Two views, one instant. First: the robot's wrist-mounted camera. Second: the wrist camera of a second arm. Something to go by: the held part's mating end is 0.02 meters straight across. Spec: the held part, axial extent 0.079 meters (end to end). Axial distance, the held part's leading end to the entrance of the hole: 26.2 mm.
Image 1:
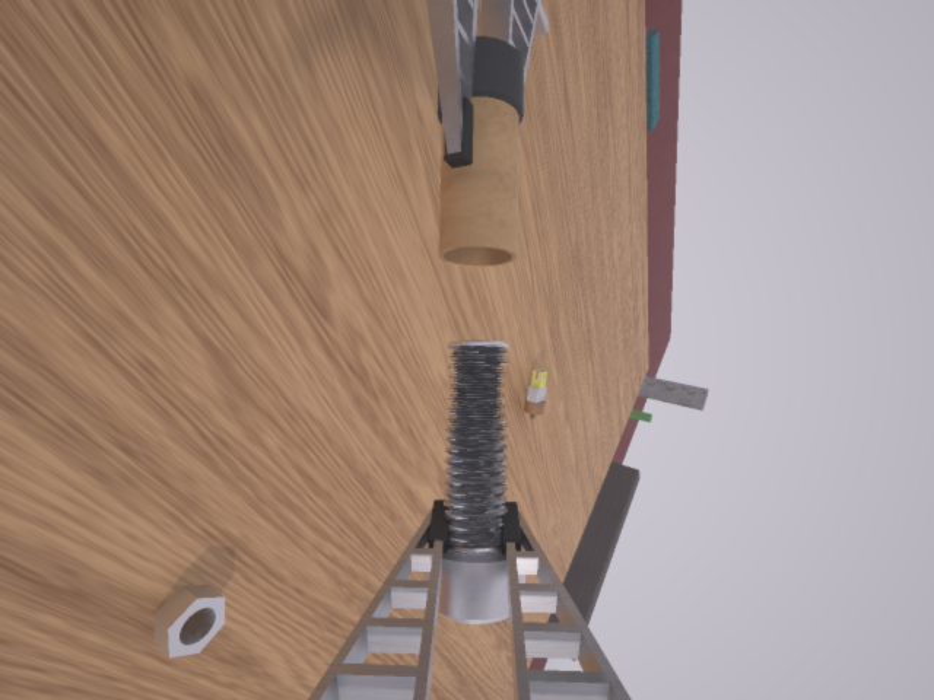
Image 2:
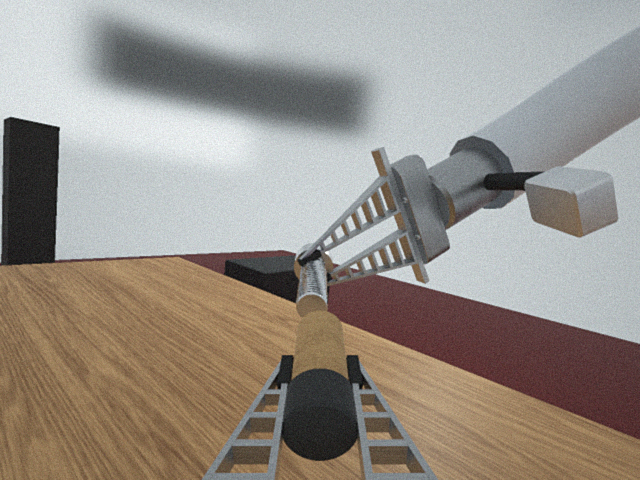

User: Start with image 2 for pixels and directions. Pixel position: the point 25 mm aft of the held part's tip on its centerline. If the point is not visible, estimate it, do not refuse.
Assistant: (312, 288)
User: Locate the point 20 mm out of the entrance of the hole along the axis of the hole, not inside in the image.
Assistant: (320, 310)
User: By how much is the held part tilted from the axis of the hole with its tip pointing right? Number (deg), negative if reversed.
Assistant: 0
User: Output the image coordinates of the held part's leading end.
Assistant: (311, 307)
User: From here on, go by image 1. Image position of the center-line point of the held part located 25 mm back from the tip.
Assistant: (476, 423)
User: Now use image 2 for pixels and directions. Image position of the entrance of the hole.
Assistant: (320, 330)
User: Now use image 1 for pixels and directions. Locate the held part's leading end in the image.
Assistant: (478, 343)
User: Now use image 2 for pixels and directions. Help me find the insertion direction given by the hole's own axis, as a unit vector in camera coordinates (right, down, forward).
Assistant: [0.00, 0.32, -0.95]
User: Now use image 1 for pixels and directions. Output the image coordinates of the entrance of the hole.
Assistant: (477, 257)
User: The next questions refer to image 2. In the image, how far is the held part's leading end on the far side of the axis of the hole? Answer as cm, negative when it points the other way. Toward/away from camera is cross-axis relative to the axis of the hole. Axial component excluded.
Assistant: 0.15
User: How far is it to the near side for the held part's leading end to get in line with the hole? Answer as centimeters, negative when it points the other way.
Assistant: 0.15
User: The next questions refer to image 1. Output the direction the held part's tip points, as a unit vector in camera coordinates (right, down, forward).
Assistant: [0.02, -1.00, 0.08]
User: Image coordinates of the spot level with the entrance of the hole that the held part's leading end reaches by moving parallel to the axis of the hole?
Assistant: (479, 261)
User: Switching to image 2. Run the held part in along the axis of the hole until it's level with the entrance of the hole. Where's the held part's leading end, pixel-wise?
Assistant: (310, 332)
